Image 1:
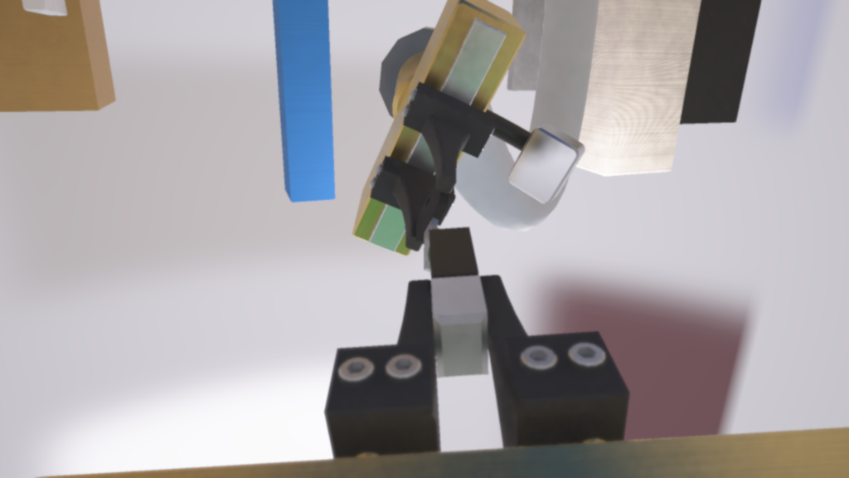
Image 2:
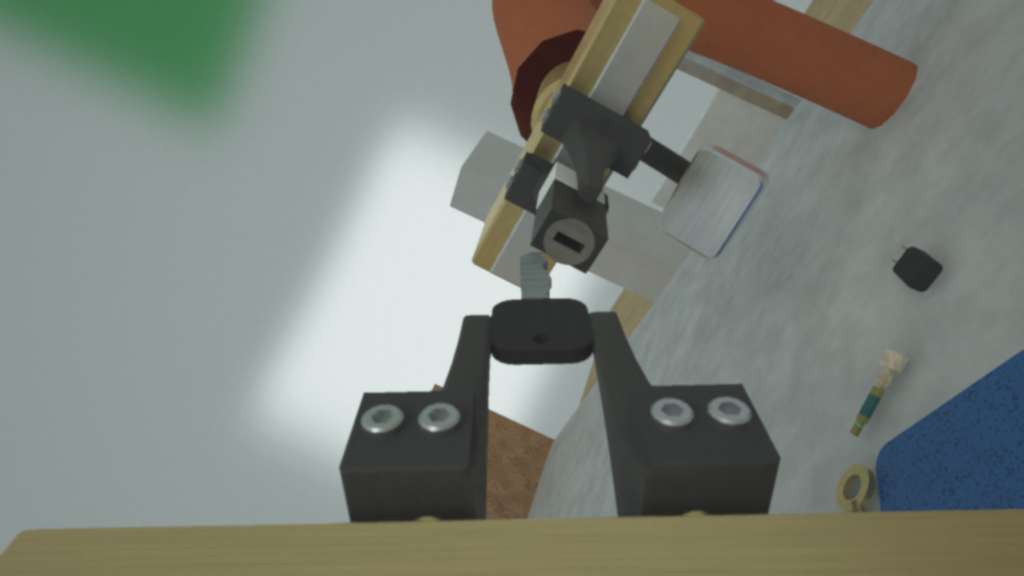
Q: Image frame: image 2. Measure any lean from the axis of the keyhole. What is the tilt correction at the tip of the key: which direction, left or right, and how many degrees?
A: Right, 6°
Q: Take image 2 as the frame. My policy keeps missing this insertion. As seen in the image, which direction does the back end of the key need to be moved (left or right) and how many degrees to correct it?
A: Left, 6 degrees
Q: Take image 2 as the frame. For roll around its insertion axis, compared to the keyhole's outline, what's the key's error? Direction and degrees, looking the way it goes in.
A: Counterclockwise 29°
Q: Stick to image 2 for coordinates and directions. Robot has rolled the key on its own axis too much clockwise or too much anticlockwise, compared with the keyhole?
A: anticlockwise
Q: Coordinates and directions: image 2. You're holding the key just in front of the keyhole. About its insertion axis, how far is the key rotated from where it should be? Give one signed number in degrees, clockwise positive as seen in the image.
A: -29°
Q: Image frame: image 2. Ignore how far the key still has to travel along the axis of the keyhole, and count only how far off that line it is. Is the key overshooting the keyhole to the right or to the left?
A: left
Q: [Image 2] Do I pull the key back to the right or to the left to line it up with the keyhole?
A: right
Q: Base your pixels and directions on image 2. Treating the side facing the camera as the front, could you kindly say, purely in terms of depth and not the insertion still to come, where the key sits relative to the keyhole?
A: Behind it
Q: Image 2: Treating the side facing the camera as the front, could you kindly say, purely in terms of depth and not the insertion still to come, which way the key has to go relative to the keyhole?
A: Toward the front
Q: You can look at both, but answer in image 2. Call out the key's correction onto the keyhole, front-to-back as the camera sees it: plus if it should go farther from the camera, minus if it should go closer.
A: -2.7 mm
